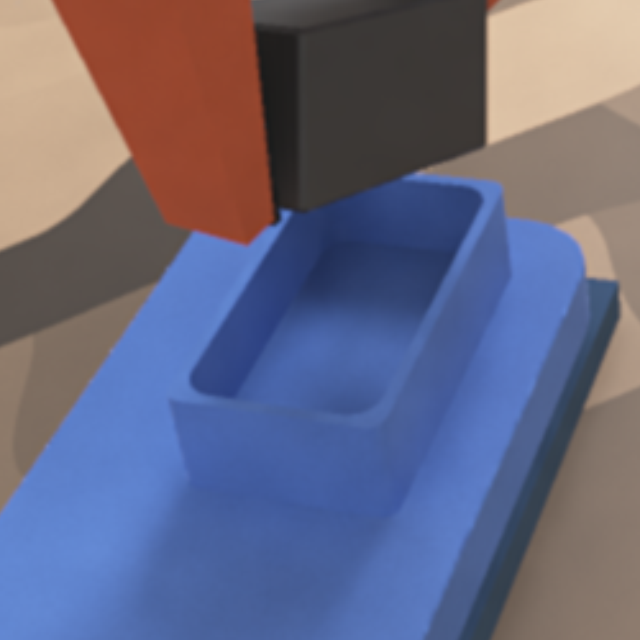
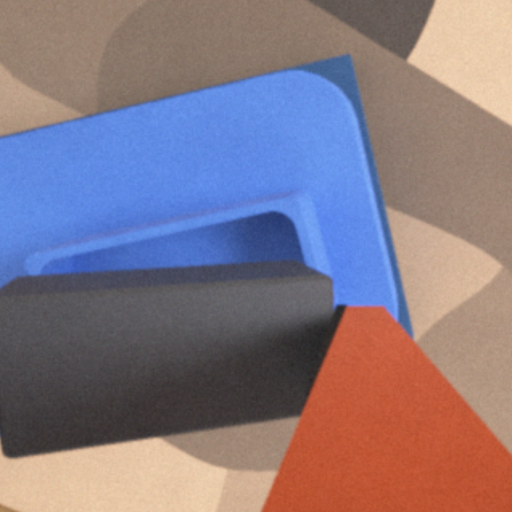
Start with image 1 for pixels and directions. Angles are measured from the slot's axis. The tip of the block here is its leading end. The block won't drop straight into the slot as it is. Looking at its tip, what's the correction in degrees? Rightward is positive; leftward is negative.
+9°
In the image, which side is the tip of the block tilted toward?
Left
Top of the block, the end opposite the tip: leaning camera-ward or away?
Away
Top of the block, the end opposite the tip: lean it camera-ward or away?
Camera-ward
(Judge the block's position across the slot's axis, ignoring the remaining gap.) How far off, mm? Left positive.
-2.1 mm
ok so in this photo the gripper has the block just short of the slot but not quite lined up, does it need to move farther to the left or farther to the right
farther to the left
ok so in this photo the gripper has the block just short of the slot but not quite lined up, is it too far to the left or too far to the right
too far to the right
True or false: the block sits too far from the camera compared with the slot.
True
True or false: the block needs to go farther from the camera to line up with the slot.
False
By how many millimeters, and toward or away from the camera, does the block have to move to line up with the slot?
3.2 mm toward the camera.
